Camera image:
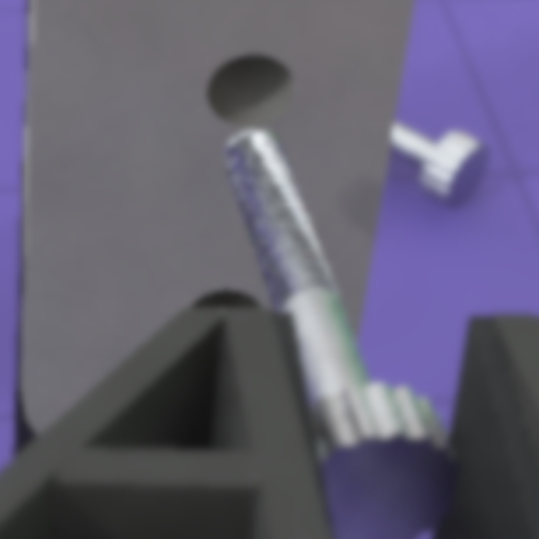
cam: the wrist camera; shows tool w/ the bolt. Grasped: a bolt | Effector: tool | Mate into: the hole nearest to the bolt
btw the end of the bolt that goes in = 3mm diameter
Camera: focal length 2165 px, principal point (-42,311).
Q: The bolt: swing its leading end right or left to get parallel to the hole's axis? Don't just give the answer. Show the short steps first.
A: Leading end at (252,151)
20 mm back along its center line: (352,429)
If it were straight, that would be at (287,431)
The difference has a component of 64.9 px right
At about 23.91 px/mm, that's 64.9 / 23.91 = 2.7 mm
Its tail end leans asin(2.7 / 20) = 8° that way, so its leading end points left
Answer: Right

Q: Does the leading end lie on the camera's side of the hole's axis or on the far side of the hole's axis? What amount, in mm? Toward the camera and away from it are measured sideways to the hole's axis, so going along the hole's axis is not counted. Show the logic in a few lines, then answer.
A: Leading end at (252,151), hole at (250,91)
Gap along the axis ≈ 4.1 mm
Pushed straight in, it lands at (246,103)
Its miss has a component of 11.6 px away from the camera
Scale that way ≈ 16.17 px/mm
Offset = 11.6 / 16.17 = 0.7 mm
Answer: 0.7 mm to the far side

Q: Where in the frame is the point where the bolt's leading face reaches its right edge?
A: (281,145)

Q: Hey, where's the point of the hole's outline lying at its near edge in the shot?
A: (246,54)

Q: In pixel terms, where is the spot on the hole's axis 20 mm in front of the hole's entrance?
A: (284,353)

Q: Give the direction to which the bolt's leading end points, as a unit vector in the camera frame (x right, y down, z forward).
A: [-0.11, -0.65, 0.76]

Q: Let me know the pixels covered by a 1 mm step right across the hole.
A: 20.0

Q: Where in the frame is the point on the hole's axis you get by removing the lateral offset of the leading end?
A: (257,139)
